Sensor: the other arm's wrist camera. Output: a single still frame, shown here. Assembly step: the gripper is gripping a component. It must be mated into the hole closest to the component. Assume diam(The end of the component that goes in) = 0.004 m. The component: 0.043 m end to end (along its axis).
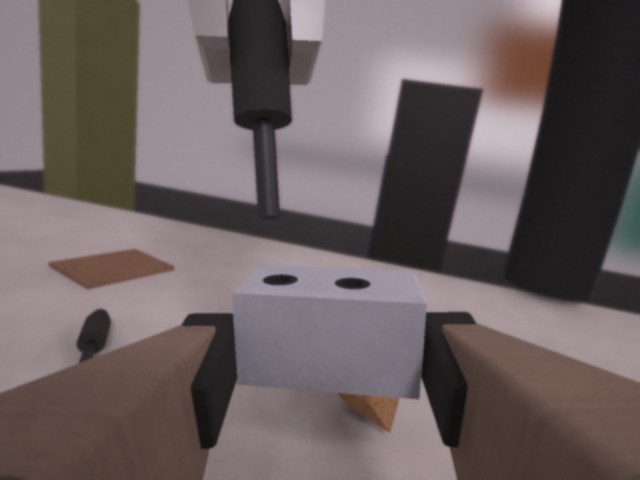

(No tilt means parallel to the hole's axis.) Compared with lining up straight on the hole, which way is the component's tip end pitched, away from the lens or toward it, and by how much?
Toward the lens, 16°

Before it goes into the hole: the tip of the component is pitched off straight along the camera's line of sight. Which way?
Toward the lens

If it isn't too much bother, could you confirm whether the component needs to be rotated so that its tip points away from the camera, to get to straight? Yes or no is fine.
Yes

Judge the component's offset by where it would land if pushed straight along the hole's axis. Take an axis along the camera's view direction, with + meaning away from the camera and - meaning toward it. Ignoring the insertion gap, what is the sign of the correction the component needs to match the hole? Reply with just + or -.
+

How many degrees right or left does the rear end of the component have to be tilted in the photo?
2° right.

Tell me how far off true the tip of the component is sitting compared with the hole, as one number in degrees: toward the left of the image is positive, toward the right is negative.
-2°

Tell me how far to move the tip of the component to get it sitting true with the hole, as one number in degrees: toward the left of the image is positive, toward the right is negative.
2°

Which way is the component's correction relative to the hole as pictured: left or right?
Right
